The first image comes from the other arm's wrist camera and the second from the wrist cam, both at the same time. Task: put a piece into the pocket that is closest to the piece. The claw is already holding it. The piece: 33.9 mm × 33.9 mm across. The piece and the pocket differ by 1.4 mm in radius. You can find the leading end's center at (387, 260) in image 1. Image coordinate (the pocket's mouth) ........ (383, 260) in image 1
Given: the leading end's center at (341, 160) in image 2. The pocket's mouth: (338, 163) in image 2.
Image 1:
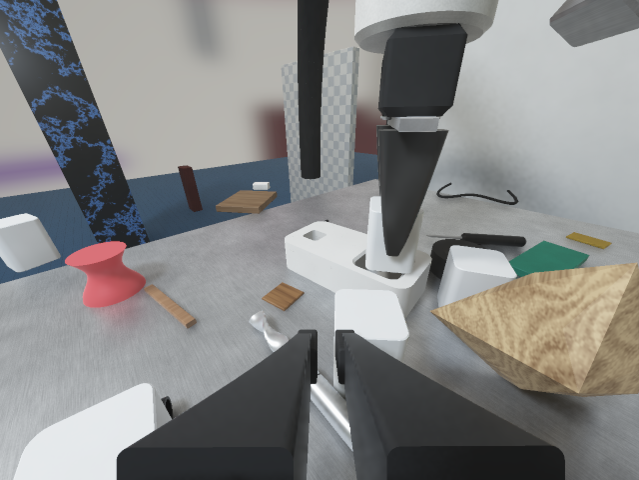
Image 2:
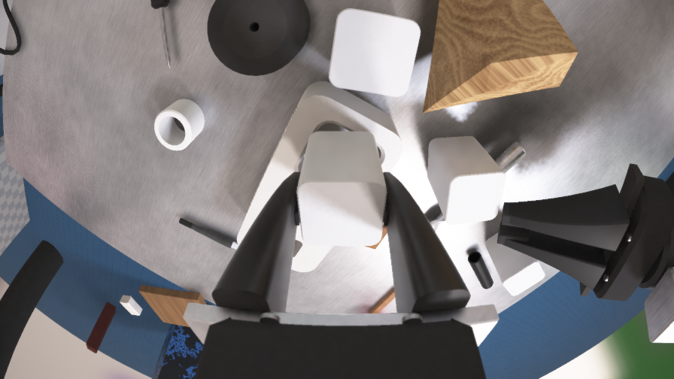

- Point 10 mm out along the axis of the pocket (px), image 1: (385, 249)
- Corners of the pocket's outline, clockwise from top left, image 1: (351, 262), (374, 244), (415, 258), (395, 280)
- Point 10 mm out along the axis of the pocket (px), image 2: (338, 173)
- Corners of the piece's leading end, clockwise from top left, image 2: (309, 132), (374, 132), (371, 186), (312, 186)
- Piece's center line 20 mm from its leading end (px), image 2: (341, 181)
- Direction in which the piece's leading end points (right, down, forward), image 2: [0.01, -0.57, 0.82]
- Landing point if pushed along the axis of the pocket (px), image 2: (342, 159)
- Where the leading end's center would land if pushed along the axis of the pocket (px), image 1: (387, 261)
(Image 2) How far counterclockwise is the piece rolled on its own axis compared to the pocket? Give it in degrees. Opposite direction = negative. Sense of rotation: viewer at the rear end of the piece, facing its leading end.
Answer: 29
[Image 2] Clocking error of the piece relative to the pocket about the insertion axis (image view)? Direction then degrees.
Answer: CCW 29 deg
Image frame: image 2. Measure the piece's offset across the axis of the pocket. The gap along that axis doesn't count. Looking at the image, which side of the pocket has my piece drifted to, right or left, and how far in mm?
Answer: Right, 1.6 mm
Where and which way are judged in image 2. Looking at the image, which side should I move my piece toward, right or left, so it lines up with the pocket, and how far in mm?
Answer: Left, 1.6 mm
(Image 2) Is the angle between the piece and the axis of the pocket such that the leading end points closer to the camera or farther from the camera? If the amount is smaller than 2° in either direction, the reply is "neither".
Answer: neither
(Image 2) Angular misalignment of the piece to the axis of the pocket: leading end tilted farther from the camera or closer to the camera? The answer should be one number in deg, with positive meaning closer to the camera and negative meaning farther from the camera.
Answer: 0
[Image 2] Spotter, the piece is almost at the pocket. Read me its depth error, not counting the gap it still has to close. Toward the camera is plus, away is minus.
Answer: +2.7 mm
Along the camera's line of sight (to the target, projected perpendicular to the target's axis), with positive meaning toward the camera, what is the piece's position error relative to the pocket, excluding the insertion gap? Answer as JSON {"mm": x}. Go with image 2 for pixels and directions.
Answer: {"mm": 2.7}
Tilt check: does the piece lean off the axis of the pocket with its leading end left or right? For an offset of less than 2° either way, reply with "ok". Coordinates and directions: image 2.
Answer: ok
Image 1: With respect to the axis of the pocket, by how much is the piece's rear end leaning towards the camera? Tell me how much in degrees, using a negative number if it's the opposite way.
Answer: 0
